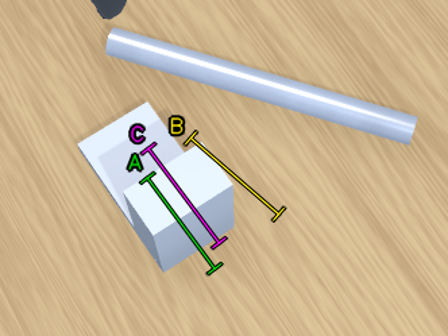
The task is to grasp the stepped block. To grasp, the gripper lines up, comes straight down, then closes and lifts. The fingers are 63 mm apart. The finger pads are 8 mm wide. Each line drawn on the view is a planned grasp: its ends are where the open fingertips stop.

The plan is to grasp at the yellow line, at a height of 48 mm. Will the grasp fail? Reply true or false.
true
